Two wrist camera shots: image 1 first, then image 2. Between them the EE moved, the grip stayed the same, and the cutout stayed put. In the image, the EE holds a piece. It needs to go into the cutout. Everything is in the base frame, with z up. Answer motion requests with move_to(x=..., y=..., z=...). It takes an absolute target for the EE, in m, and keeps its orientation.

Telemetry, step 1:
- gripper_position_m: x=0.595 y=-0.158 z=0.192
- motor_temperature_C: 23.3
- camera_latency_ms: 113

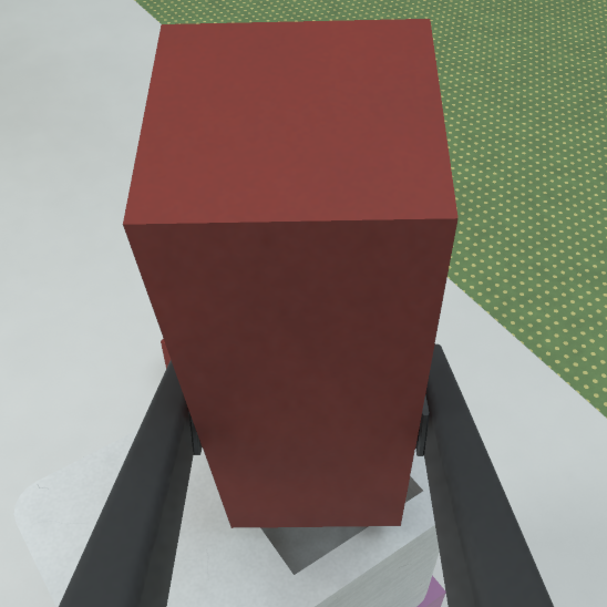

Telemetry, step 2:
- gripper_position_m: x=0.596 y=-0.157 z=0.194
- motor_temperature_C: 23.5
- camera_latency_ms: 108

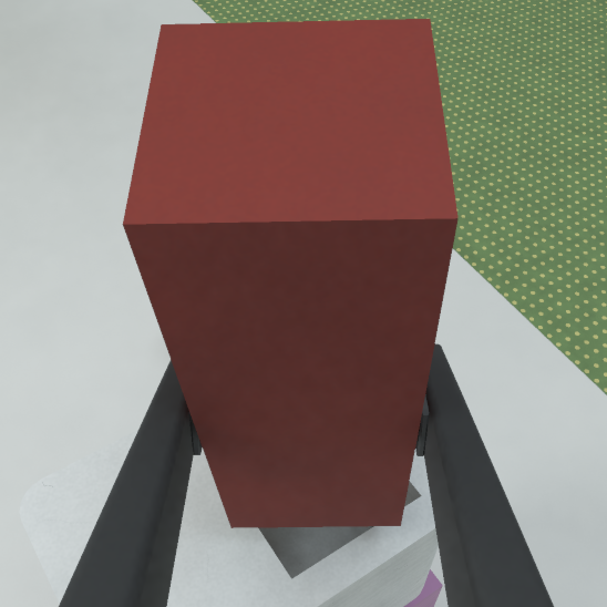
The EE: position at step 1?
x=0.595 y=-0.158 z=0.192
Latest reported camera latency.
108 ms
